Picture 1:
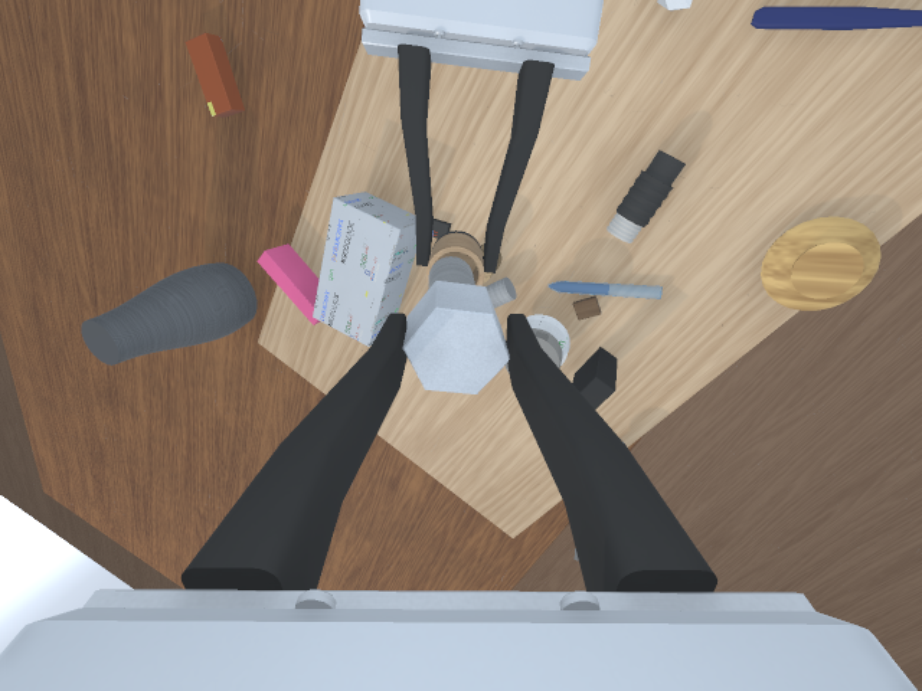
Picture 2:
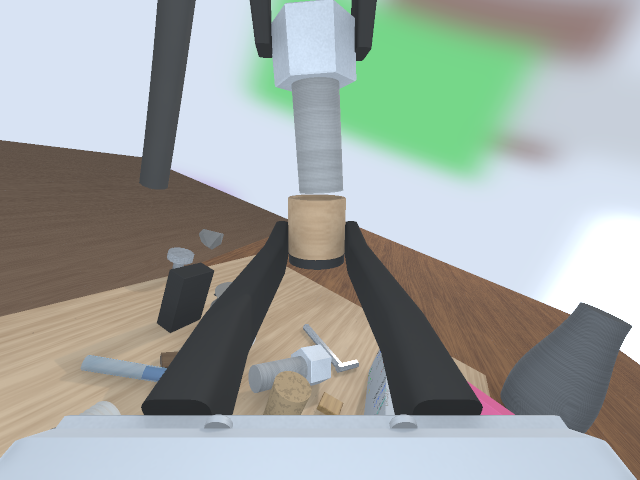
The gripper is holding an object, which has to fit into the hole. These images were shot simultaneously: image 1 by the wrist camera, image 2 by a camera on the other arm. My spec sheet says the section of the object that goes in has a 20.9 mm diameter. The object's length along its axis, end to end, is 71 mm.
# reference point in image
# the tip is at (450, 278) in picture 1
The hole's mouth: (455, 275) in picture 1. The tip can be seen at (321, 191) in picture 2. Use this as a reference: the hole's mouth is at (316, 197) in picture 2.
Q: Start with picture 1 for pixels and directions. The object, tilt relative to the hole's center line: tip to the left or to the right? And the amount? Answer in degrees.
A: Left, 4°
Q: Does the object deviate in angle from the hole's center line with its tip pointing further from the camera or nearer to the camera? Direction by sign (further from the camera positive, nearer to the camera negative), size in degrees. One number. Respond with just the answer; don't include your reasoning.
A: 0
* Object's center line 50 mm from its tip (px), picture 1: (455, 325)
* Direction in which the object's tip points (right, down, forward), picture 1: [-0.05, -0.49, 0.87]
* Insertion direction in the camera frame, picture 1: [0.01, -0.48, 0.88]
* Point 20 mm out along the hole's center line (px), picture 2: (317, 153)
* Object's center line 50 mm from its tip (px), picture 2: (314, 75)
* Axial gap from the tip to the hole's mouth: 2.7 mm
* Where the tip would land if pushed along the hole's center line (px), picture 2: (321, 197)
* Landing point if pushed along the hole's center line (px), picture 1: (451, 276)
